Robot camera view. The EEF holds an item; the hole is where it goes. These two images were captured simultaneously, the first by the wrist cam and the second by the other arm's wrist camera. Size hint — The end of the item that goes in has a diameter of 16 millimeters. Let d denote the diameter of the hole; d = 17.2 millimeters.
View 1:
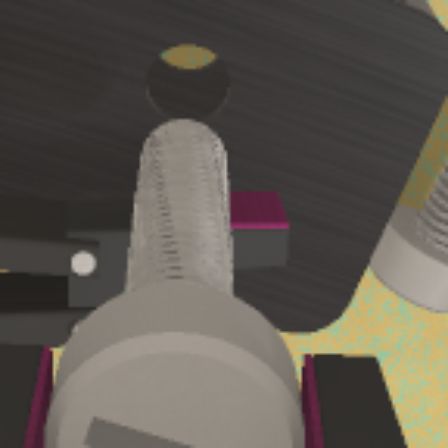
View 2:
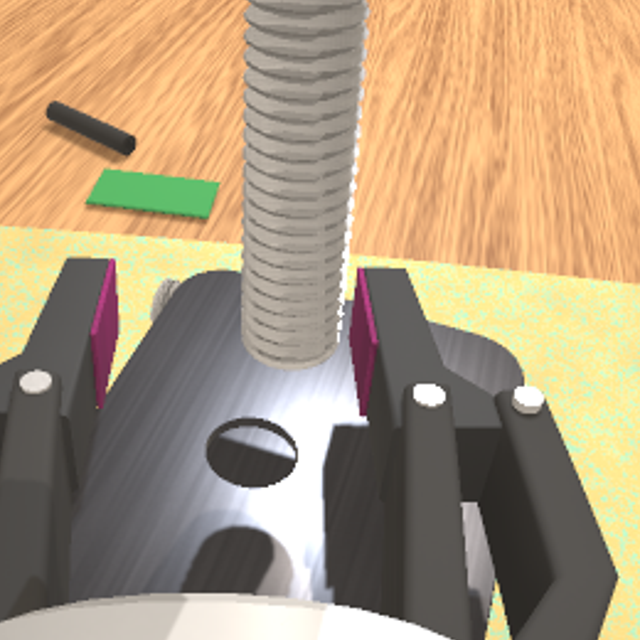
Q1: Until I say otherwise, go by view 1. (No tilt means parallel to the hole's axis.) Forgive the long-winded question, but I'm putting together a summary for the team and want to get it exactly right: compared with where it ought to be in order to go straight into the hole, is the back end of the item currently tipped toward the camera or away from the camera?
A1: Toward
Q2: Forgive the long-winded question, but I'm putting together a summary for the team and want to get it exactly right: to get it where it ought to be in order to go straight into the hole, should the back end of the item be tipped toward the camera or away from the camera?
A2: Away
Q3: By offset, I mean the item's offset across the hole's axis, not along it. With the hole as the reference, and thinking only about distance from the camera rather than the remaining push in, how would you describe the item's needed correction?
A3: Closer to the camera
